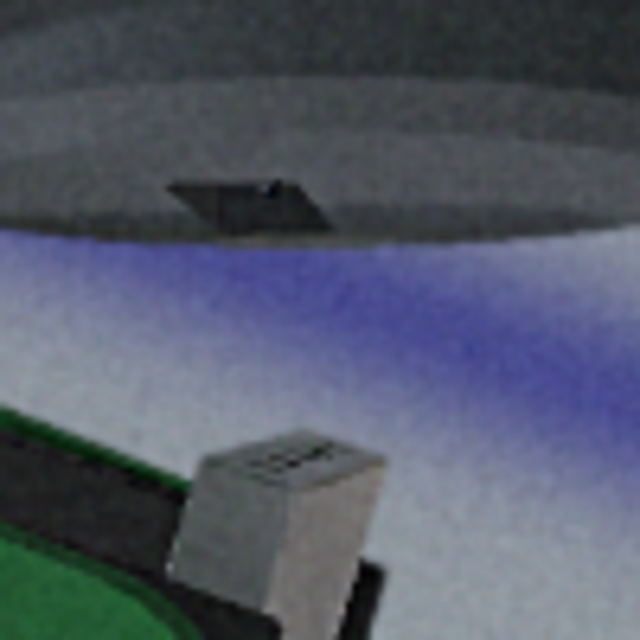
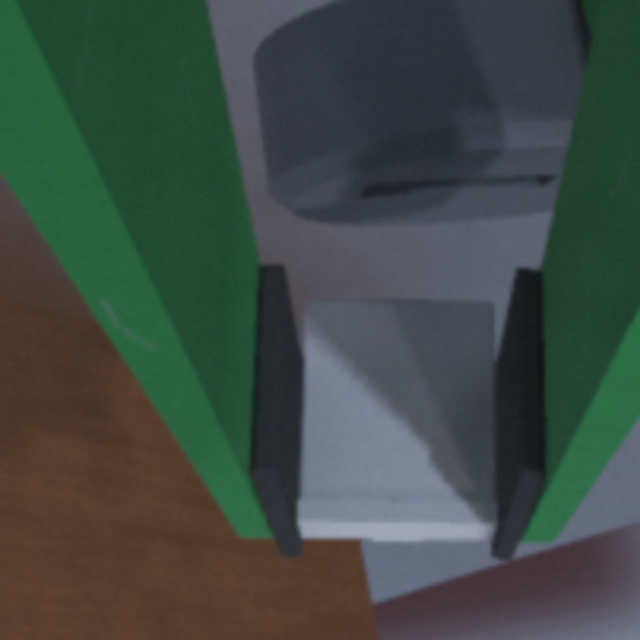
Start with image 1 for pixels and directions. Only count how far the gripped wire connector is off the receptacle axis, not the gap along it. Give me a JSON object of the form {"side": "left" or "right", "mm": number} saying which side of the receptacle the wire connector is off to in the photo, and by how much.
{"side": "right", "mm": 2.2}
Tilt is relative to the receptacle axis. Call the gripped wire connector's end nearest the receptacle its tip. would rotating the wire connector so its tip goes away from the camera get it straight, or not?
yes
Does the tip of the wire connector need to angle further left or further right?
Further left
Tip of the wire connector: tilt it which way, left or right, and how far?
16.7° to the left
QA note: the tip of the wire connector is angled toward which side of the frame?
Right
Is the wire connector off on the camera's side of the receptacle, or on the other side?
the other side
